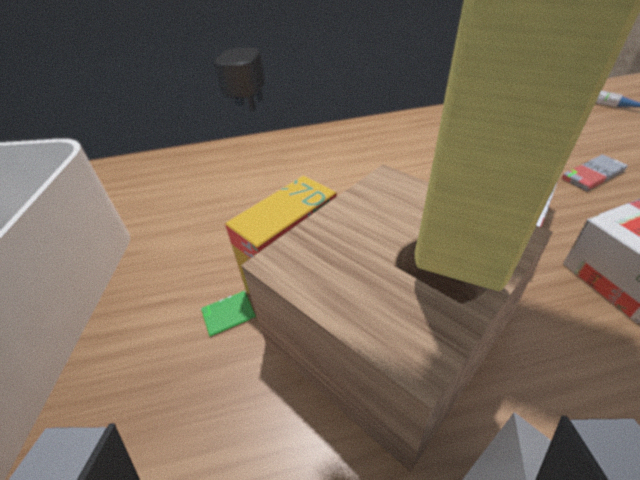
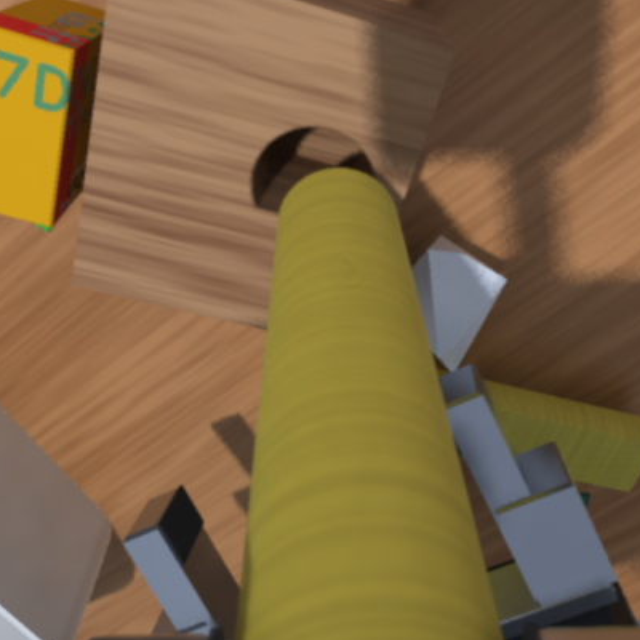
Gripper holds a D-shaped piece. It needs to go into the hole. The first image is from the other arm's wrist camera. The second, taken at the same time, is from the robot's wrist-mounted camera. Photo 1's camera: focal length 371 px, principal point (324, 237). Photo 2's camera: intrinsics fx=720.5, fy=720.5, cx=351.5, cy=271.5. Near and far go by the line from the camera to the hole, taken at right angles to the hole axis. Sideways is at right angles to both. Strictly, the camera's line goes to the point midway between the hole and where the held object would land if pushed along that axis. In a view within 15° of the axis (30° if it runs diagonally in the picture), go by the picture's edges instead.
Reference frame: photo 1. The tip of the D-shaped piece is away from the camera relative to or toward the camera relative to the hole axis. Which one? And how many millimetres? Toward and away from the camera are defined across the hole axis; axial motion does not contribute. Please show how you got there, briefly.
Photo 1: tip at (461, 260), hole at (440, 267)
Photo 2: tip at (338, 224), hole at (313, 188)
Let g be the gap along the axis, d the offset away from photo 1's camera, and s the offset to the right in photo 1
s ≈ 5.7 mm
In photo 1 it looks 3.6 mm out along the axis: 0.7 g + 0.72 d - 0.02 s = 3.6
In photo 2 it looks 8.1 mm out along the axis: 0.37 g - 0.92 d - 0.13 s = 8.1
Solving: g = 10.7 mm, d = -5.3 mm
Answer: toward, 5.3 mm
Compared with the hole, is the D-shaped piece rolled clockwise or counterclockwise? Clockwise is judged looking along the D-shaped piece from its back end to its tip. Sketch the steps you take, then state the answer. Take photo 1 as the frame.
Across its tip, its midline runs from (416, 247) to (511, 273)
Matched to the hole, that would run from (422, 239) to (507, 283)
So it's rolled about 18° counterclockwise
Answer: counterclockwise
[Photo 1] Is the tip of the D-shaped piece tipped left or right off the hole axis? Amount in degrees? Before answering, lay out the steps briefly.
Tip at (461, 260)
50 mm back along its center line: (513, 103)
If it were straight, that would be at (506, 101)
The difference has a component of 7.0 px right
At about 5.0 px/mm, that's 7.0 / 5.0 = 1.4 mm
Its back end leans asin(1.4 / 50) = 2° that way, so its tip points left
Answer: left, 2°
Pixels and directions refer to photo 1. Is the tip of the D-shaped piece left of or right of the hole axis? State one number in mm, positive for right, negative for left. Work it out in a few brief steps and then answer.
Tip at (461, 260), hole at (440, 267)
Gap along the axis ≈ 10.7 mm
Pushed straight in, it lands at (455, 282)
Its miss has a component of 18.1 px right
Scale that way ≈ 3.15 px/mm
Offset = 18.1 / 3.15 = 5.7 mm
Answer: 5.7
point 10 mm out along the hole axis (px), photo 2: (312, 204)
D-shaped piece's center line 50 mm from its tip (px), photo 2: (346, 344)
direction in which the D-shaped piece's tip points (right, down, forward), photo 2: [-0.05, -0.48, 0.88]
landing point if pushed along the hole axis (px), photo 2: (338, 206)
